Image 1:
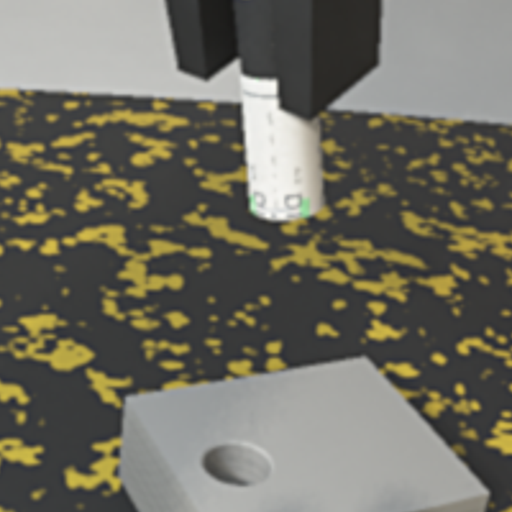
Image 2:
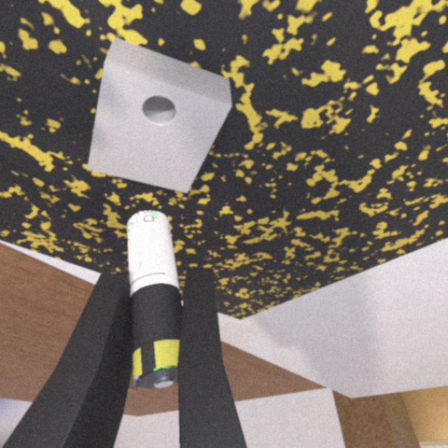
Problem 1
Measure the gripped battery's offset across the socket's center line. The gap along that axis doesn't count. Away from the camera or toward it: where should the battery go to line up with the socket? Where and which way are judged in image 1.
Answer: Toward it

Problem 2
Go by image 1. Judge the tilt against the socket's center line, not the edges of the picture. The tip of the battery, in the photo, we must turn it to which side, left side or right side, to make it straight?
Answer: left

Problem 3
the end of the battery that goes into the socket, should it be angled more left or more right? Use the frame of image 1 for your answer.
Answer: left

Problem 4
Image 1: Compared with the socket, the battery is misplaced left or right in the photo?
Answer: Right

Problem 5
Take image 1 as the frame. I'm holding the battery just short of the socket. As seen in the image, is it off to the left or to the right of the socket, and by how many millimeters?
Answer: To the right, 2.7 mm

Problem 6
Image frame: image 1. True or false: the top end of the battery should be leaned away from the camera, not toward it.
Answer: False

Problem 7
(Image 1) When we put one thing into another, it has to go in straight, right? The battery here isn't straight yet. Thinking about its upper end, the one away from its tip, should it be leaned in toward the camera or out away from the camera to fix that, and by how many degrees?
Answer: In toward the camera, 3.8 degrees.
